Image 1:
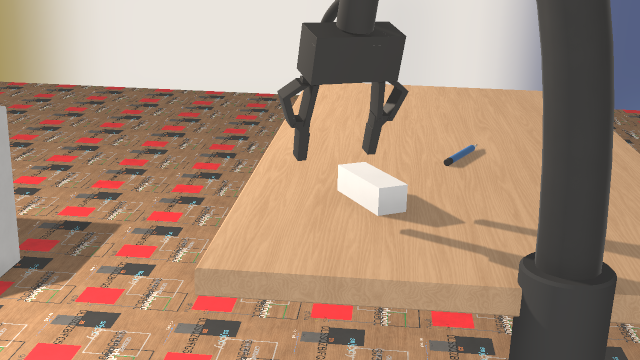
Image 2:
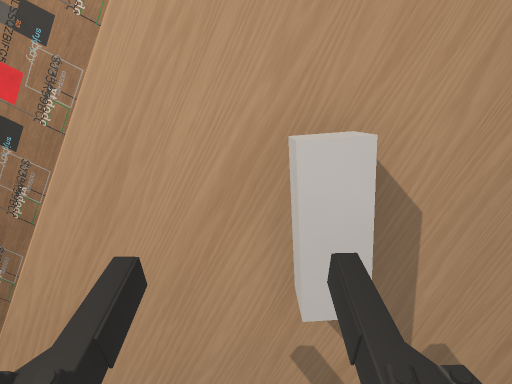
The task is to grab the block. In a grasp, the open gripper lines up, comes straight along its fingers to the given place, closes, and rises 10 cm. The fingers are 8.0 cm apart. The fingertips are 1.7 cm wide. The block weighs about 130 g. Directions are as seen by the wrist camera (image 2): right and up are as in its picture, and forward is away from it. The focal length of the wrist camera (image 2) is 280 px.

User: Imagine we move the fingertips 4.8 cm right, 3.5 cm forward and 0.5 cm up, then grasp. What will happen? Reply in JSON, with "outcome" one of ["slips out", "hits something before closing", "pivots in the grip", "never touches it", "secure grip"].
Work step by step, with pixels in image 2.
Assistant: Open fingertips: [255, 244] and [399, 242]
Their height above the table: 3.0 cm
Way in: clear.
The fingers overlap it by 0.7 cm from their tips.
Width at the pads: 3.9 cm
Once gripped, the pads press on it head-on.
Weight: about 130 g
Center of mass: [328, 225]
The pads can hold that.
Answer: {"outcome": "secure grip"}

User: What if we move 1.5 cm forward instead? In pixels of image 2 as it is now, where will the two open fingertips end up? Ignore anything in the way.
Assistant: [156, 262] and [320, 259]

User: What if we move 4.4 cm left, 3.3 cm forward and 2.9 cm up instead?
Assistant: [87, 202] and [233, 199]

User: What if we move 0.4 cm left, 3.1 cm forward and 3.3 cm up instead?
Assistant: [159, 193] and [306, 190]

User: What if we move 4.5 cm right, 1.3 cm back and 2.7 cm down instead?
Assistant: [247, 351] and [456, 348]
